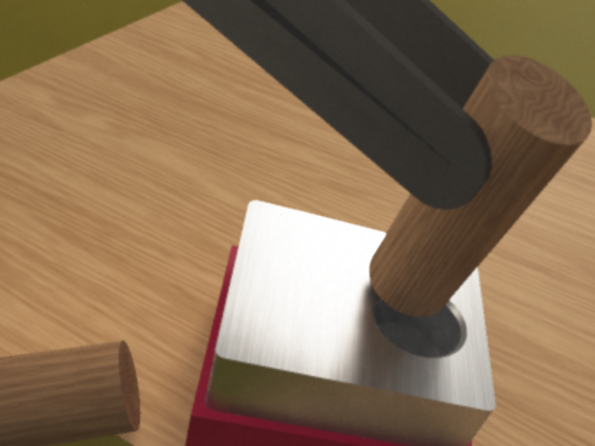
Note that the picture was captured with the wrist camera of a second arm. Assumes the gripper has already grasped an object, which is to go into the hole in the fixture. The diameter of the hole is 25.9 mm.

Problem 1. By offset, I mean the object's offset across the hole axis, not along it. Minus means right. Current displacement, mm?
8 mm

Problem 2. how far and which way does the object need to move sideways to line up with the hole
8 mm right

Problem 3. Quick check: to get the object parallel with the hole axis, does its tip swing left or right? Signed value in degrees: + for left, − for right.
-8

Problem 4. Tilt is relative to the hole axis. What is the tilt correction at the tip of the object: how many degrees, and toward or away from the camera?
8° toward the camera

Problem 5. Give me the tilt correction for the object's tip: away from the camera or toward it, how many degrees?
Toward the camera, 8°

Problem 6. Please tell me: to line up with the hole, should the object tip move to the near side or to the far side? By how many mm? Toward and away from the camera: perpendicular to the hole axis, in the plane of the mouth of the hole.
Near side, 11 mm

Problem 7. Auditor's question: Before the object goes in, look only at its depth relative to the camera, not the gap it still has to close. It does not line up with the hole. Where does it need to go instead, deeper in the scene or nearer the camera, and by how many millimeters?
Nearer the camera, 11 mm
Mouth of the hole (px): [420, 318]
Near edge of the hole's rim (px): [406, 348]
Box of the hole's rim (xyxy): [376, 285, 462, 354]
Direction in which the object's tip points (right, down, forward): [-0.38, 0.48, 0.79]
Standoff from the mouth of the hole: 3 mm
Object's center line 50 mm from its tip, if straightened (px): [477, 131]
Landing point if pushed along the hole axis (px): [406, 285]
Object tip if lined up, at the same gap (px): [423, 312]
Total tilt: 11°
